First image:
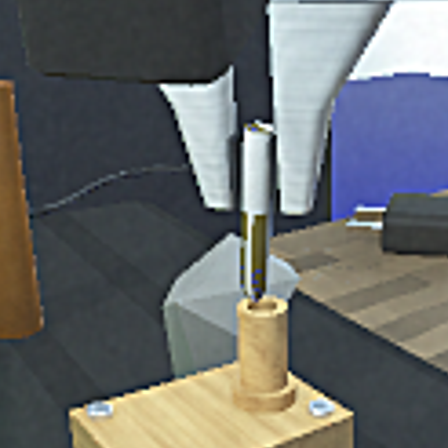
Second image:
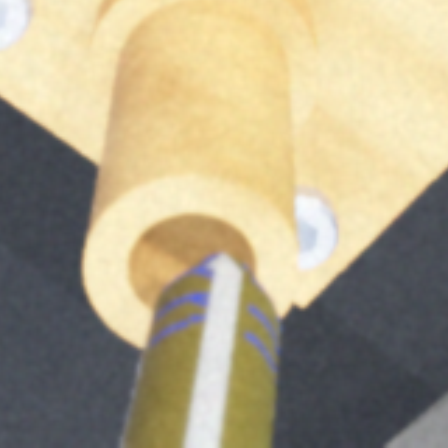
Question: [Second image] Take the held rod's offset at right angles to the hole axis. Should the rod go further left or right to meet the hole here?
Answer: left
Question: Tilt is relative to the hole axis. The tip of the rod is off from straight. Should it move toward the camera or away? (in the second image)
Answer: toward
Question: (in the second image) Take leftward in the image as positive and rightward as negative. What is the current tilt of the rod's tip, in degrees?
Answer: -4°
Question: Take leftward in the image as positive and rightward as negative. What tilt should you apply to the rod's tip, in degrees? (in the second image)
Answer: 4°
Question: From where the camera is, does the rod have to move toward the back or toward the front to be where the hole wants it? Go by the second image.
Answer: back
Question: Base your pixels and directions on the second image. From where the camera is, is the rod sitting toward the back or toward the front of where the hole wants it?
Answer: front
